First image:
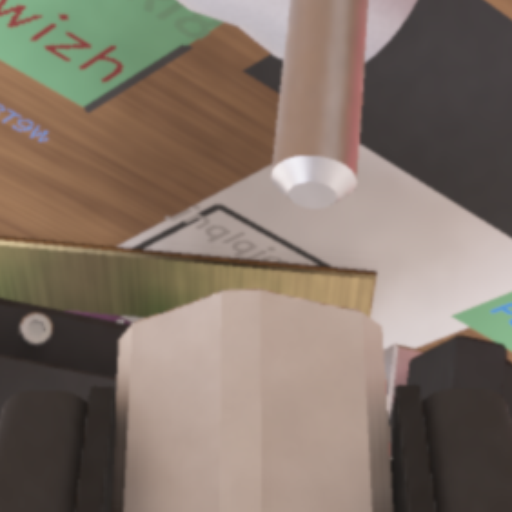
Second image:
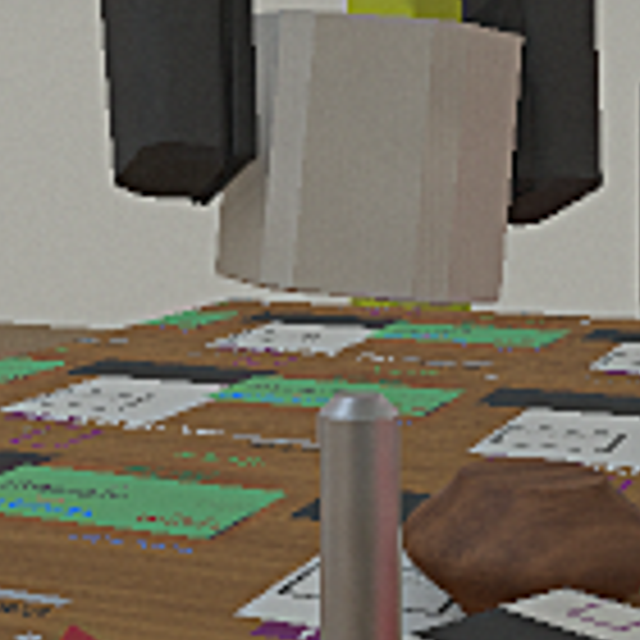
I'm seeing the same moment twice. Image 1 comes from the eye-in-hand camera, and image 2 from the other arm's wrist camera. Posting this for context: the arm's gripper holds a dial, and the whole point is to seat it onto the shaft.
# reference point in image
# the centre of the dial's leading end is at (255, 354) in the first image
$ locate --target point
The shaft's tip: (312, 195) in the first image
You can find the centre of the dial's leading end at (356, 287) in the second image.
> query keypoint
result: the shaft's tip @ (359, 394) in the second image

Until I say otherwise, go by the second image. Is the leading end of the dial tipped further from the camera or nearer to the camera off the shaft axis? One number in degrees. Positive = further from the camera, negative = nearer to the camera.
-1.9
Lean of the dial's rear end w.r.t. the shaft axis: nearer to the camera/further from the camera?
further
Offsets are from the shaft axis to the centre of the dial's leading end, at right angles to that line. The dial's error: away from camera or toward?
Toward the camera.
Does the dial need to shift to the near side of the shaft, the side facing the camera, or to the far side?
far
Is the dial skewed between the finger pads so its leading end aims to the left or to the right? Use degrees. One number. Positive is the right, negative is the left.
0.0
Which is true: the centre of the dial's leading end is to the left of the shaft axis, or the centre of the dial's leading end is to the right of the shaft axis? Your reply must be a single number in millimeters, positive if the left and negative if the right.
0.2
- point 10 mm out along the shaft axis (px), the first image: (303, 305)
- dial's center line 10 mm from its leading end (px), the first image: (255, 472)
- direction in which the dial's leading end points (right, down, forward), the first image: [0.00, -0.80, 0.60]
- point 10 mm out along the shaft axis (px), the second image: (358, 277)
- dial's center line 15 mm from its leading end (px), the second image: (372, 99)
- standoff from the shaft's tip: 10.2 mm
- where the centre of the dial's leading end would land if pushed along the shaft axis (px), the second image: (357, 415)
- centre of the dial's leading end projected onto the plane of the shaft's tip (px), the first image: (266, 246)
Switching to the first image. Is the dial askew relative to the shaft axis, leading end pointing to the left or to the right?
left
